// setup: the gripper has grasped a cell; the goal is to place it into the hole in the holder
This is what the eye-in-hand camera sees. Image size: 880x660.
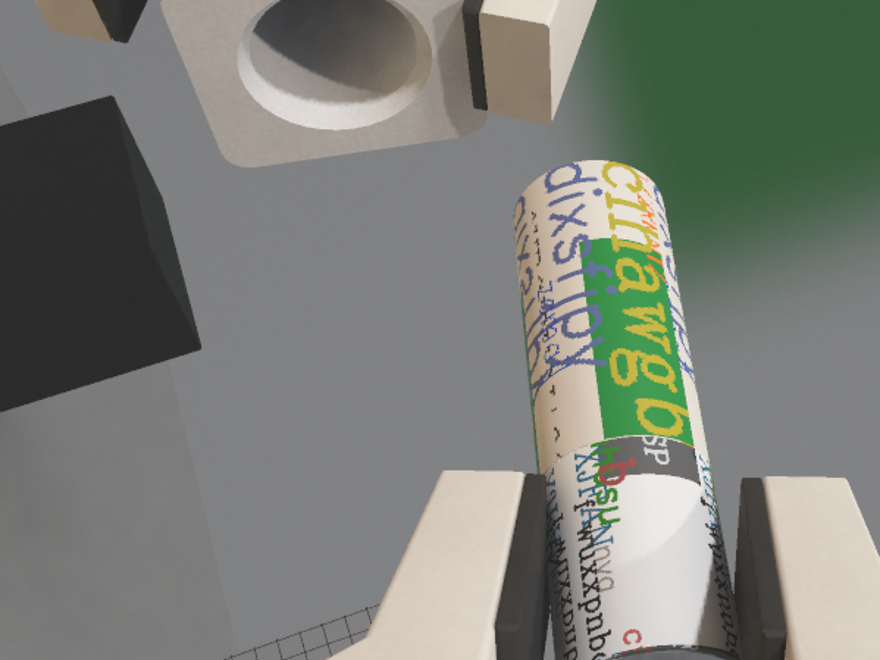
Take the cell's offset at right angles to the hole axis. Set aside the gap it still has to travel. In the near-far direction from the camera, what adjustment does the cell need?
Move it nearer the camera.
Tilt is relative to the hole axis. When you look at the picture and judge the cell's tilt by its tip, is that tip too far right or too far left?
The tip is too far right.
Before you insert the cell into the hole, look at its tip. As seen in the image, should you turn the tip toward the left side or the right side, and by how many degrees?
The left side, 5 degrees
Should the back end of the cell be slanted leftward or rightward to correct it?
It should be slanted rightward.
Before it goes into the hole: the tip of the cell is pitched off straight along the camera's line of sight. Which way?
Away from the lens
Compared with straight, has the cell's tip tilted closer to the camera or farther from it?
Farther from the camera.
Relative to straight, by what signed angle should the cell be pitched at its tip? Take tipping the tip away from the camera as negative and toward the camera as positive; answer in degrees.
+7°
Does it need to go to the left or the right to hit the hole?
left
